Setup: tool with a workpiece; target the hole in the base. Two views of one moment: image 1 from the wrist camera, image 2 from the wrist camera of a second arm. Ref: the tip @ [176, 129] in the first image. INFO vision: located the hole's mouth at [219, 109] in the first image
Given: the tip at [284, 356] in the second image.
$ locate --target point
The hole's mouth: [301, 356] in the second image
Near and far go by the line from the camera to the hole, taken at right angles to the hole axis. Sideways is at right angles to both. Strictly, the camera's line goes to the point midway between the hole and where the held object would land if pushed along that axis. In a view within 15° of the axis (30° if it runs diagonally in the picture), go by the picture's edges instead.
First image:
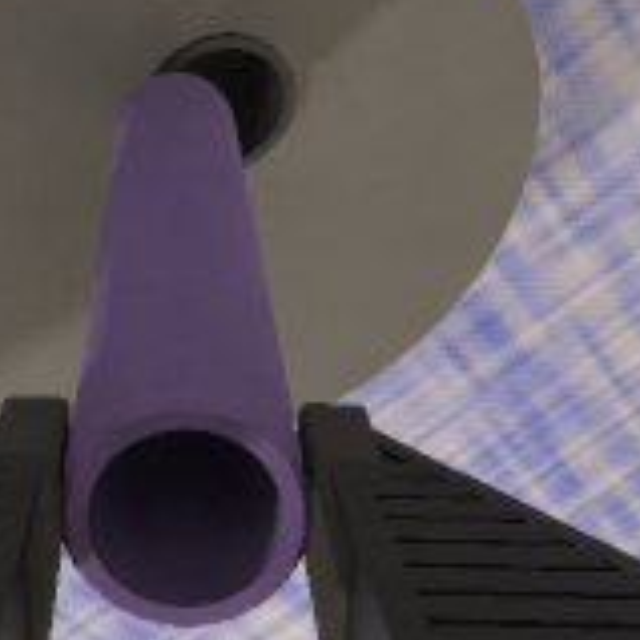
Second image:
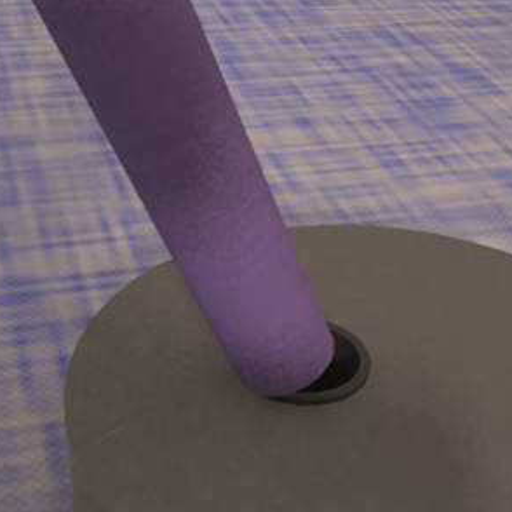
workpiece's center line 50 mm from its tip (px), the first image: [178, 226]
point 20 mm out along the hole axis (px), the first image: [261, 178]
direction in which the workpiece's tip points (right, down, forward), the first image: [0.02, -0.27, 0.96]
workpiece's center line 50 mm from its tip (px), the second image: [168, 114]
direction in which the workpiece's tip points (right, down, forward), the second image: [0.35, 0.63, 0.70]
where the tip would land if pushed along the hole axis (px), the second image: [282, 382]
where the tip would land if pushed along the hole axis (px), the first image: [166, 111]

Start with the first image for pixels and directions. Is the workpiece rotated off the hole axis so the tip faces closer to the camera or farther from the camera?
farther

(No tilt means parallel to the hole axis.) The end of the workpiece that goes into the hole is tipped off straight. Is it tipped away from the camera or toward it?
away

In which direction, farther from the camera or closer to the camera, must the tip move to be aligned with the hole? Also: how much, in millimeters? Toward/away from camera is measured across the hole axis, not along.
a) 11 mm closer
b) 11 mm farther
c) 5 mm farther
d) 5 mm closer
c

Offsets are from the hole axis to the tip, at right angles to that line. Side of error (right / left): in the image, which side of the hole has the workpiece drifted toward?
Left

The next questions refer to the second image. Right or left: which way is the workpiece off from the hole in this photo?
It's off to the left.

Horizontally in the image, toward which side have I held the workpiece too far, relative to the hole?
The left.
